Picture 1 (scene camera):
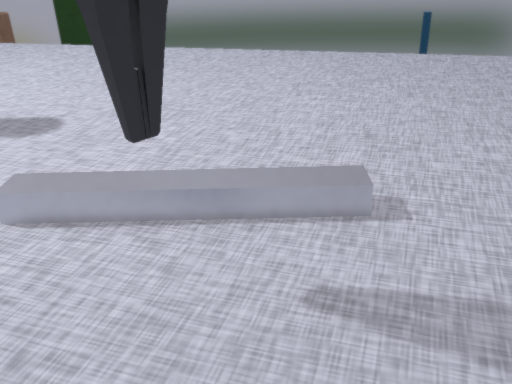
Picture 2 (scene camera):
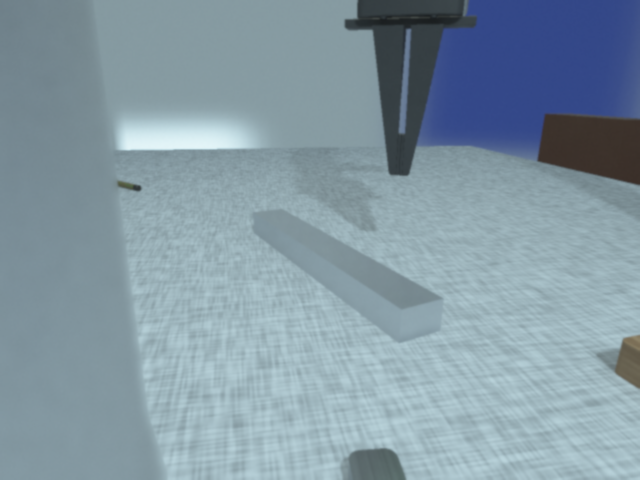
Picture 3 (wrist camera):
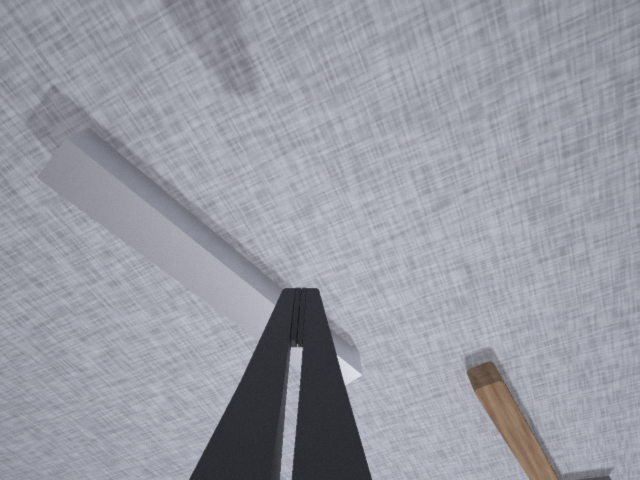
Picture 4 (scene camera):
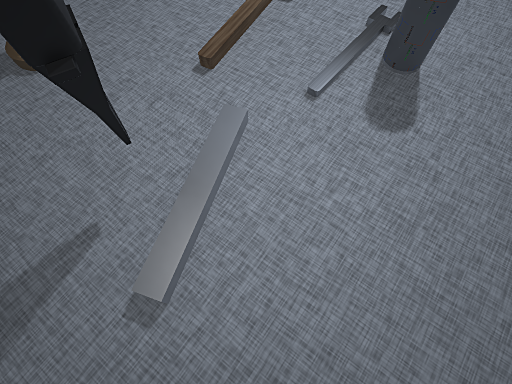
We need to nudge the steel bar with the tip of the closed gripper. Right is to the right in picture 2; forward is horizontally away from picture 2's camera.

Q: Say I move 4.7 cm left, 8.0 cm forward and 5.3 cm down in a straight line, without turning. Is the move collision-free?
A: Yes.
